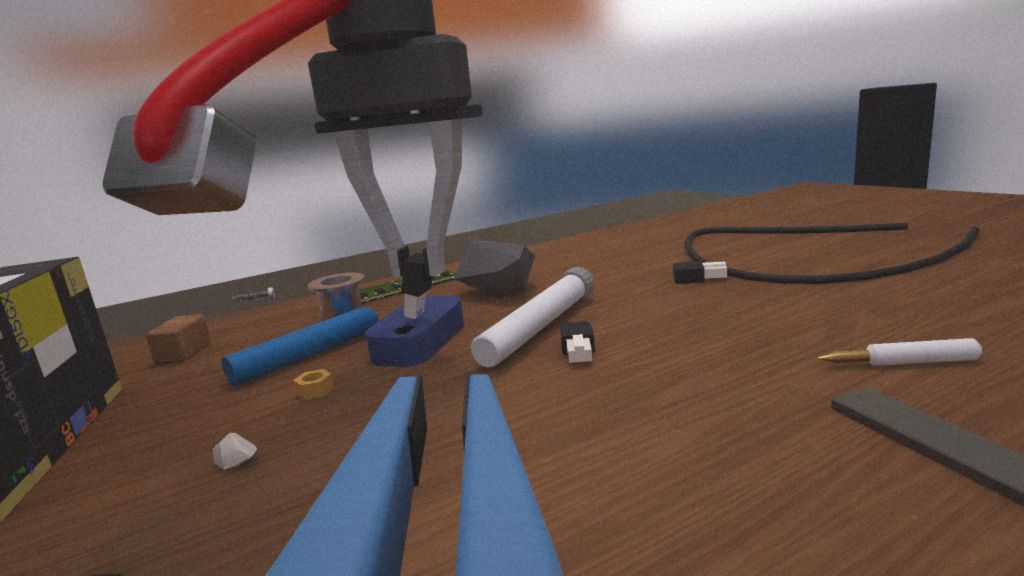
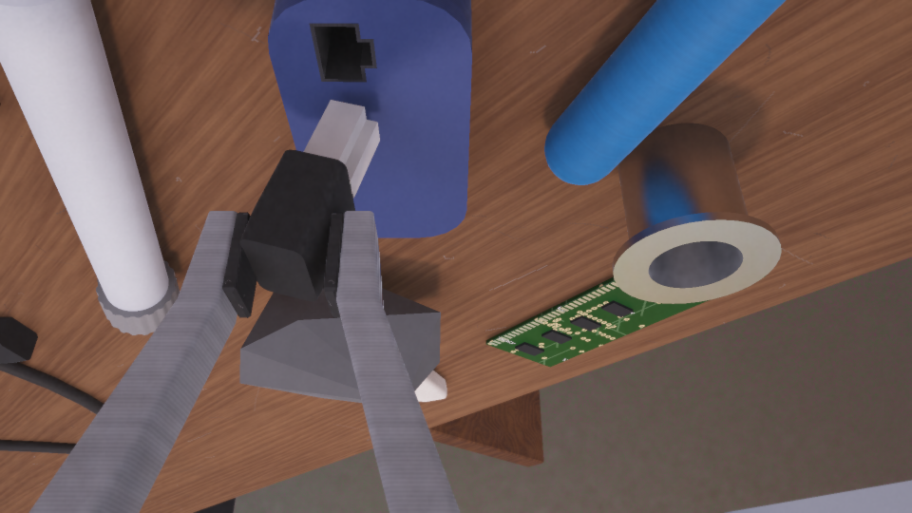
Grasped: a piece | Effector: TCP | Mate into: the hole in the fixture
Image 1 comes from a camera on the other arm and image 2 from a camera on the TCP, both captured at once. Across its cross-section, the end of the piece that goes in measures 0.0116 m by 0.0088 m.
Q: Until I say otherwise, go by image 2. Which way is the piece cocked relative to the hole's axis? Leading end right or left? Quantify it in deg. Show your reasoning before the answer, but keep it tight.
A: Leading end at [351, 124]
30 mm back along its center line: [289, 251]
If it were straight, that would be at [337, 258]
The difference has a component of 48.6 px left
At about 6.08 px/mm, that's 48.6 / 6.08 = 8.0 mm
Its back end leans asin(8.0 / 30) = 15° that way, so its leading end points right
=> Right, 15°
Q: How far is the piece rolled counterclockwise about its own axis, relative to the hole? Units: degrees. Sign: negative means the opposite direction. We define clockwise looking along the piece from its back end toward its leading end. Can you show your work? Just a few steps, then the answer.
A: Across its leading end, its midline runs from [330, 119] to [373, 129]
Matched to the hole, that would run from [330, 119] to [373, 129]
So it's rolled about 0°
=> 0
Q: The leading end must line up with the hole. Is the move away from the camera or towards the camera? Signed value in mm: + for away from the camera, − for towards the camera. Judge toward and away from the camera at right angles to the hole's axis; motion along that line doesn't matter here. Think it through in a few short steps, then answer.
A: Image 2: leading end at [351, 124], hole at [339, 53]
Image 1: leading end at [414, 314], hole at [405, 329]
Let g be the gap along the axis, d the offset away from image 2's camera, and s the offset to the right in image 2
s ≈ 3.7 mm
In image 2 it looks 12.4 mm out along the axis: 0.68 g + 0.73 d - 0.02 s = 12.4
In image 1 it looks 7.8 mm out along the axis: 0.94 g + 0.24 d + 0.23 s = 7.8
Solving: g = 4.0 mm, d = 13.4 mm
=> -13.4
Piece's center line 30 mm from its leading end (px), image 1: [418, 265]
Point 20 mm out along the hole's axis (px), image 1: [399, 295]
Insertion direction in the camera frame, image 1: [0.10, 0.95, 0.29]
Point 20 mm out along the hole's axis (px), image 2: [328, 140]
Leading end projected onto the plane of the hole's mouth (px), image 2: [353, 108]
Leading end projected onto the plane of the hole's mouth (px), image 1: [415, 320]
